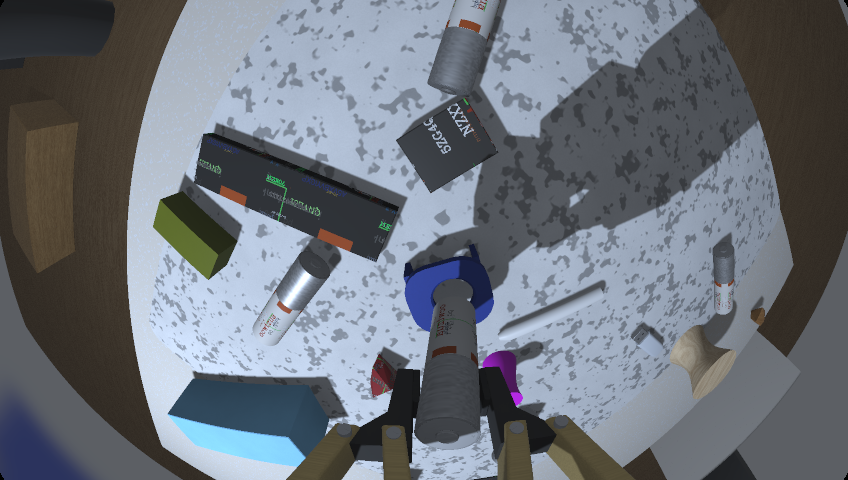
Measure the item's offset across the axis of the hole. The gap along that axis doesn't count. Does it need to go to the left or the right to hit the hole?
right
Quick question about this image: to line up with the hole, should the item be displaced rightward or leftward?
It should be displaced rightward.
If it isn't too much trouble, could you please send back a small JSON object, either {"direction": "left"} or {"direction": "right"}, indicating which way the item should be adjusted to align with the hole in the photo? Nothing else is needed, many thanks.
{"direction": "right"}
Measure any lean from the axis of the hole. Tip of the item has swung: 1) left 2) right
2
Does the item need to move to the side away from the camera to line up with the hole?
No
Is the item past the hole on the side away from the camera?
Yes
